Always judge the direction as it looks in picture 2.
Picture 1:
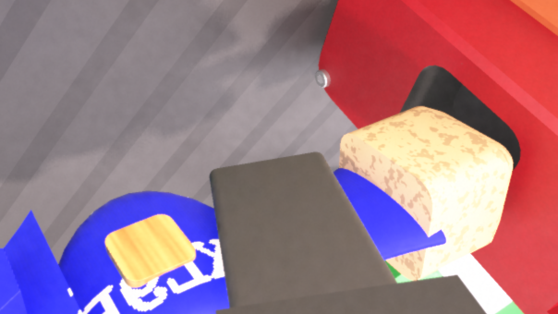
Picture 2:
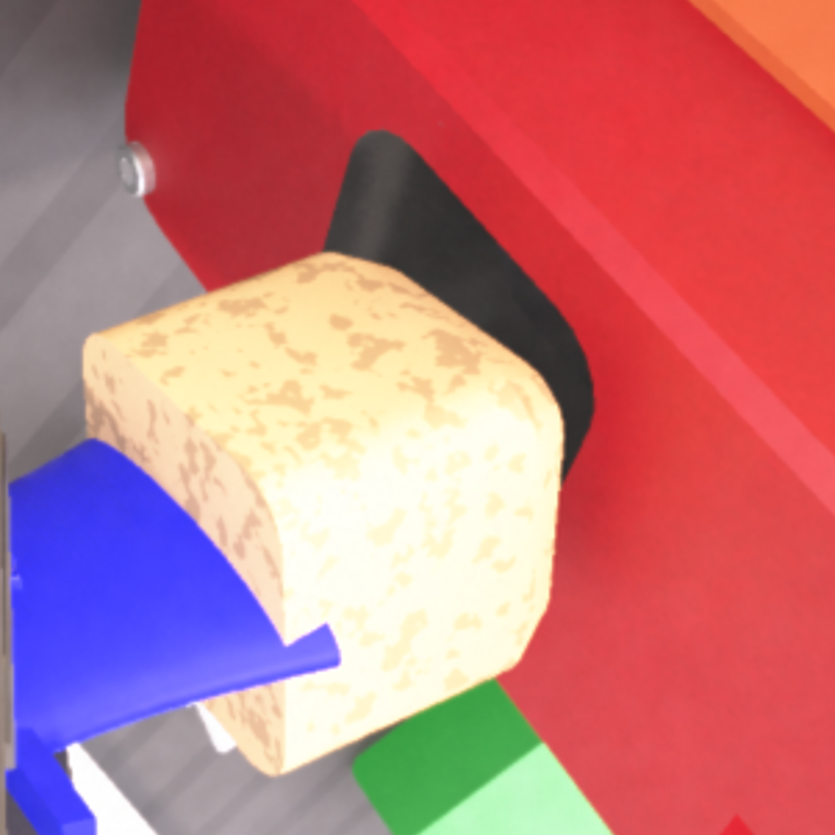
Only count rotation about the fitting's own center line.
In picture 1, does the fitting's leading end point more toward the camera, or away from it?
Away

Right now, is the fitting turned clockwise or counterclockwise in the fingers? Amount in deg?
Clockwise, 13°

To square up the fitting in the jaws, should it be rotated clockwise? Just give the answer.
No
